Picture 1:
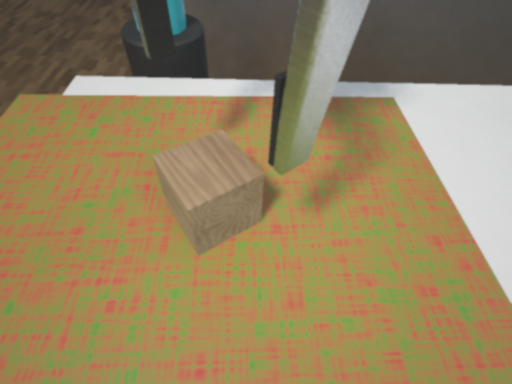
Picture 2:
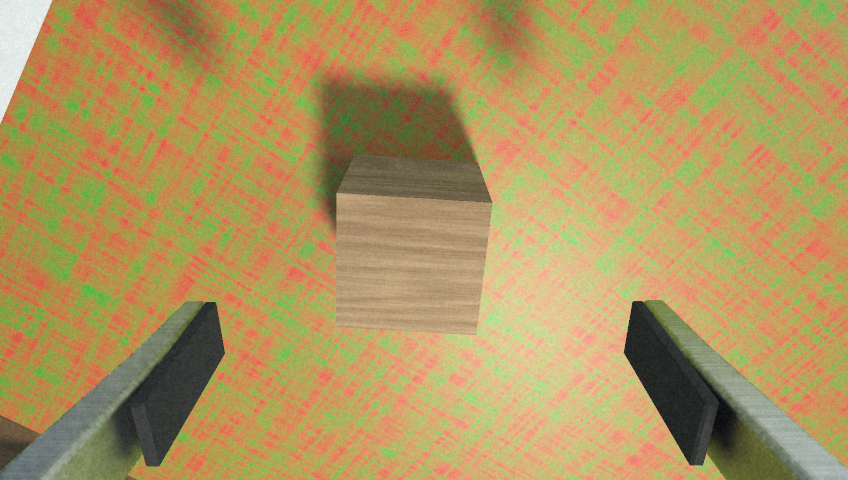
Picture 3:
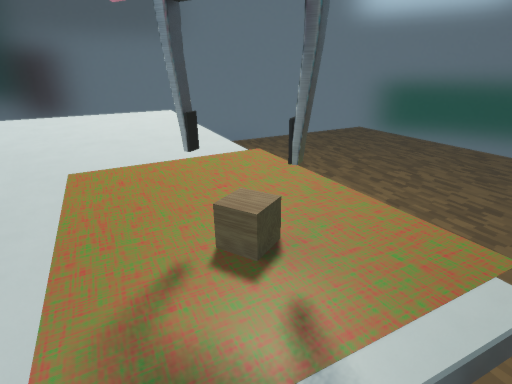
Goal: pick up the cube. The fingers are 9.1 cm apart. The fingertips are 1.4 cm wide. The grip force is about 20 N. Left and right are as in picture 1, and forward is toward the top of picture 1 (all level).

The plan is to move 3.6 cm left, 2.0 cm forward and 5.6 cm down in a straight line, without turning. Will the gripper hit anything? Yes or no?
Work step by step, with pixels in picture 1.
Path of the gripper's tip: (213, 98) to (164, 158)
Height above the table: 8.5 cm to 3.0 cm
After 5.2 cm, a finger hits the cube at (228, 190).
Answer: Yes
